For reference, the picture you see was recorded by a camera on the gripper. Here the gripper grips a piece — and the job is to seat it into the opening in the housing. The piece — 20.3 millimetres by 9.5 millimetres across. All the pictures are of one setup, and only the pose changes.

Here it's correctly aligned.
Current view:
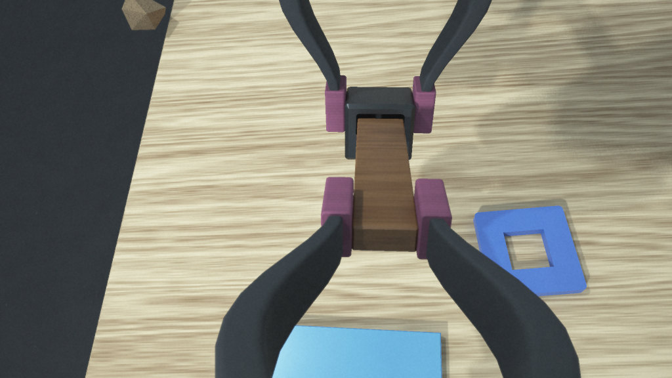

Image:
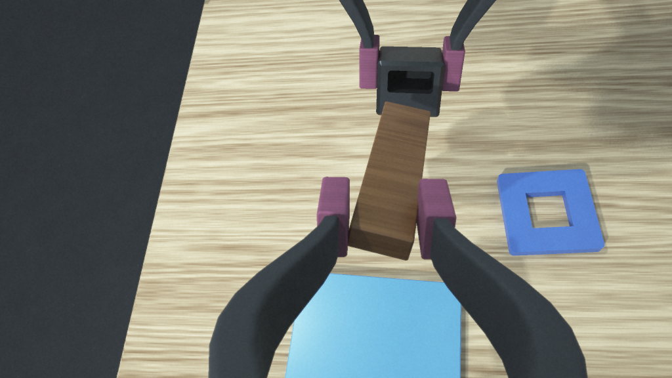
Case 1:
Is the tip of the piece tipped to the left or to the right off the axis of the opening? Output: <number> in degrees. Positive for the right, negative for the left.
6

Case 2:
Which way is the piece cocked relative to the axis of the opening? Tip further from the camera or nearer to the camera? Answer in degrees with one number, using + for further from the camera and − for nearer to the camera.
-3
